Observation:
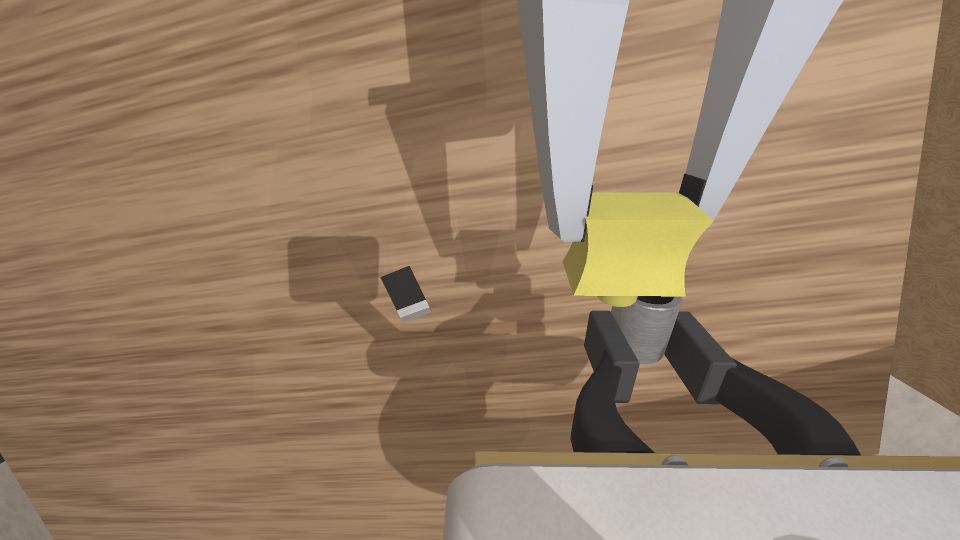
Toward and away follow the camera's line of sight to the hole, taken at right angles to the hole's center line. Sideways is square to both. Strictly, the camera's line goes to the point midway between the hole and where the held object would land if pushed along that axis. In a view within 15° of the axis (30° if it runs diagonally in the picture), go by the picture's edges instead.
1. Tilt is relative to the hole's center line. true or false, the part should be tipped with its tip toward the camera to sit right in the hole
true
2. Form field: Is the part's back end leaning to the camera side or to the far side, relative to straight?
The back end leans 3.3° to the camera side.
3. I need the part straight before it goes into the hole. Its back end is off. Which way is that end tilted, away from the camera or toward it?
Toward the camera.
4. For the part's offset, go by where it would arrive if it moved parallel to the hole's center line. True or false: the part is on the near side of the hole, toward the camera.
True
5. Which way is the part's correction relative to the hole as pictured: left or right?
Right
